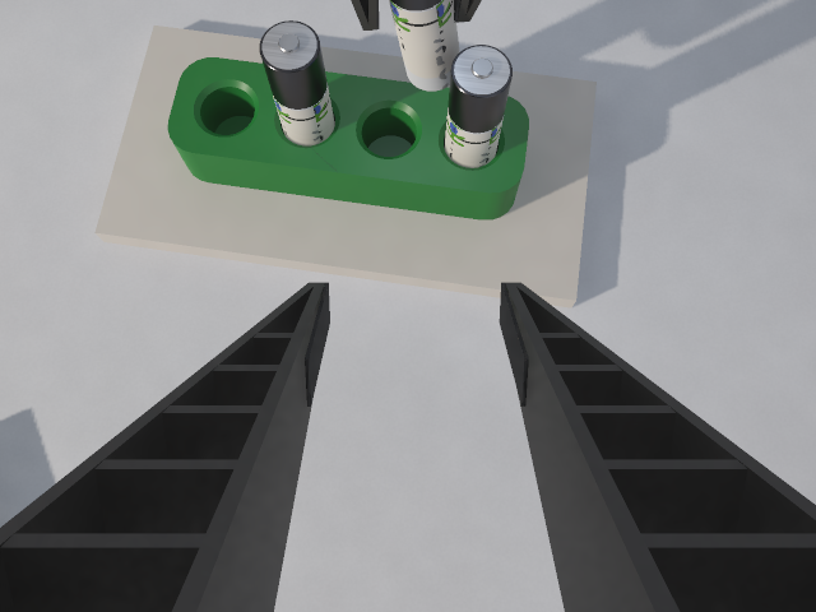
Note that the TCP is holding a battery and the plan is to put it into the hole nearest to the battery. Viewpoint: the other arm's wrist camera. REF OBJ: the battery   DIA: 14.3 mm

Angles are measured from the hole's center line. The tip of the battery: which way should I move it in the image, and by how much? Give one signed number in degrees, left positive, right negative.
7°
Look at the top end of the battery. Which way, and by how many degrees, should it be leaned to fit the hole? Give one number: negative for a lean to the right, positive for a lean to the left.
-7°
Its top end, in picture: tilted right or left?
left
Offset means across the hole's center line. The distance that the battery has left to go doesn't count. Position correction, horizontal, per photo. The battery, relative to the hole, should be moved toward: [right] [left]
Left
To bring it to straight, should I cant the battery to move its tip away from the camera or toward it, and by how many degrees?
Tip toward the camera, 2°
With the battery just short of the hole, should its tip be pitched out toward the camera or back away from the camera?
Out toward the camera
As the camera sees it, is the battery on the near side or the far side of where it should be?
the far side
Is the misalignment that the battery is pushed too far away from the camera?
Yes
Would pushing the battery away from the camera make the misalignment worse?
Yes
